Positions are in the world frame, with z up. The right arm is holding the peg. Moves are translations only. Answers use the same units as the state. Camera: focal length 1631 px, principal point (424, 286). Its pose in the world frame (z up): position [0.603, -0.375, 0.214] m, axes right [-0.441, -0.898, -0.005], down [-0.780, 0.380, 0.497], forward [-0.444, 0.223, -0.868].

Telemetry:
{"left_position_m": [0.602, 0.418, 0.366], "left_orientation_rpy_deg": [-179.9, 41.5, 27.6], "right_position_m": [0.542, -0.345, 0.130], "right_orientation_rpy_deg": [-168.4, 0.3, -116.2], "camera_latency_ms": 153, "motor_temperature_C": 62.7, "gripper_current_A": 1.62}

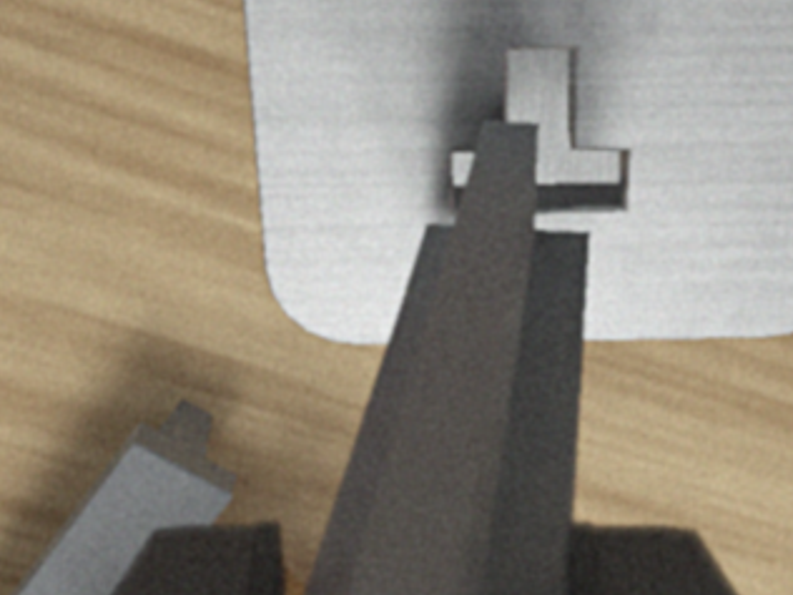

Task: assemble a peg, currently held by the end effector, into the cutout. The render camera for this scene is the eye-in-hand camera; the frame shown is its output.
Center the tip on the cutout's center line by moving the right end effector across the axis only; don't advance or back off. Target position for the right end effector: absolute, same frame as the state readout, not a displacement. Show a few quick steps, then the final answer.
Now at [0.542, -0.345, 0.130]
Move by [0.004, -0.005, 0.000]
x: 0.542 + 0.004 = 0.546
y: -0.345 - 0.005 = -0.350
z: 0.130 + 0.000 = 0.130
Answer: [0.546, -0.350, 0.130]

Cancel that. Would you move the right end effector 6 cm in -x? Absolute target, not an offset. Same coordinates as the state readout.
[0.482, -0.345, 0.130]
